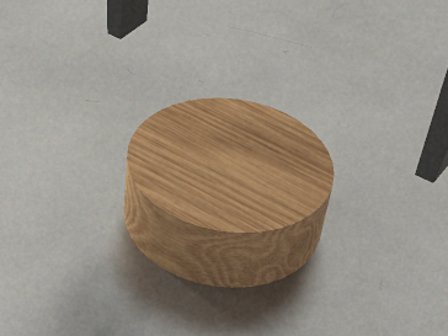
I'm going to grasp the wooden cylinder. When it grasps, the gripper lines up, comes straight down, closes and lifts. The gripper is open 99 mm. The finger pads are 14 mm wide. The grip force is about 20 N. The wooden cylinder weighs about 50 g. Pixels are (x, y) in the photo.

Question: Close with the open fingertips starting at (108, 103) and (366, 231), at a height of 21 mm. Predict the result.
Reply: It's held firmly, and lifts cleanly.
